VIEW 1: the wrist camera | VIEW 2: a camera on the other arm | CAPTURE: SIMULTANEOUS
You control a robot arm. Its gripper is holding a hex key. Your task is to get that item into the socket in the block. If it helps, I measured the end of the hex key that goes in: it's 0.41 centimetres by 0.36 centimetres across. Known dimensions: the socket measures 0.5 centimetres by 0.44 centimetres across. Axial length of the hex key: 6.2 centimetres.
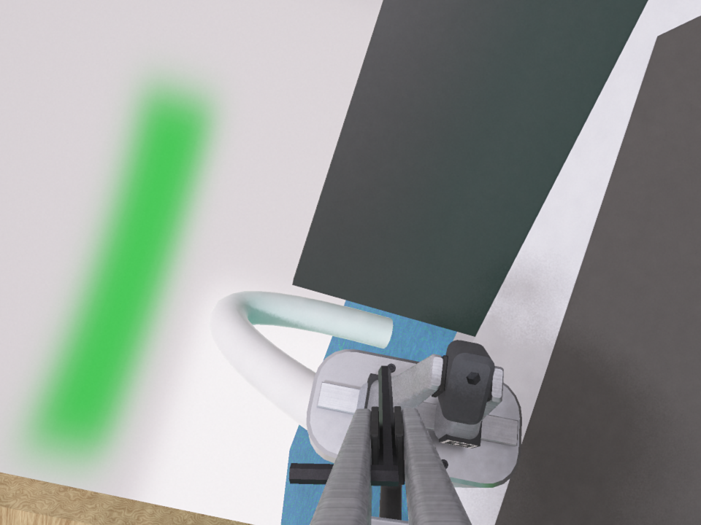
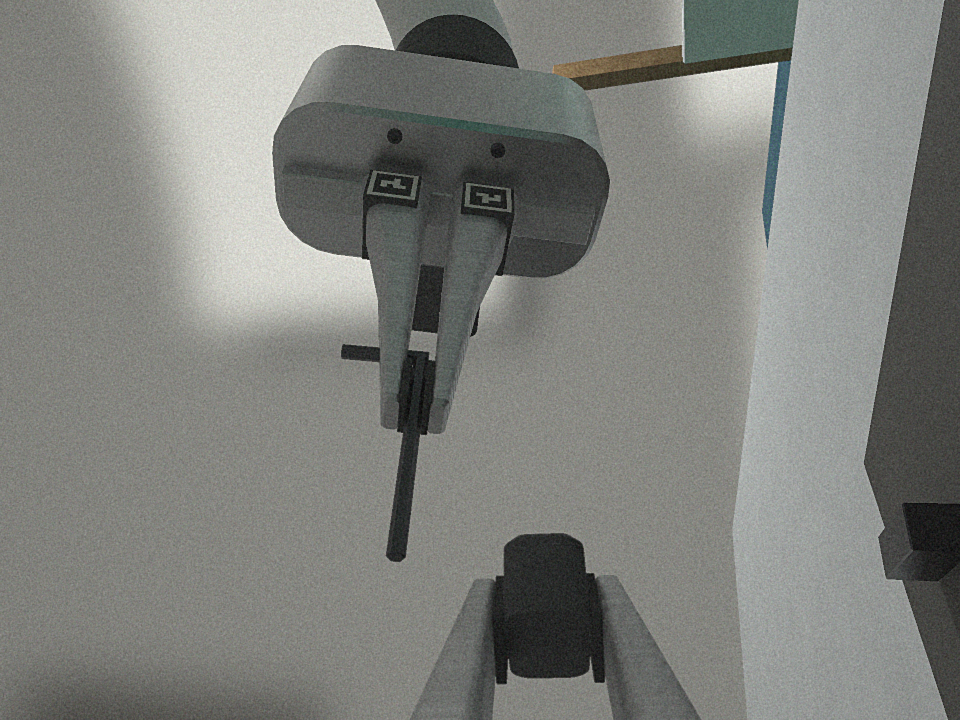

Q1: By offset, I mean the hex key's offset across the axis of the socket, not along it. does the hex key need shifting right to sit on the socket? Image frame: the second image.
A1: yes

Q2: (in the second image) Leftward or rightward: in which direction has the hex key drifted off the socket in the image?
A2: Leftward

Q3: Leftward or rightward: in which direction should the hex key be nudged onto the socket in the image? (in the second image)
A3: Rightward

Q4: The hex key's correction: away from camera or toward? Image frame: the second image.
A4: Toward the camera.

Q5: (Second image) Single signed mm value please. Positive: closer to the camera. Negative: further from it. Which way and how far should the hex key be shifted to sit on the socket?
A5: 2.1

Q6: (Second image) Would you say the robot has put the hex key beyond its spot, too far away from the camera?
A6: Yes
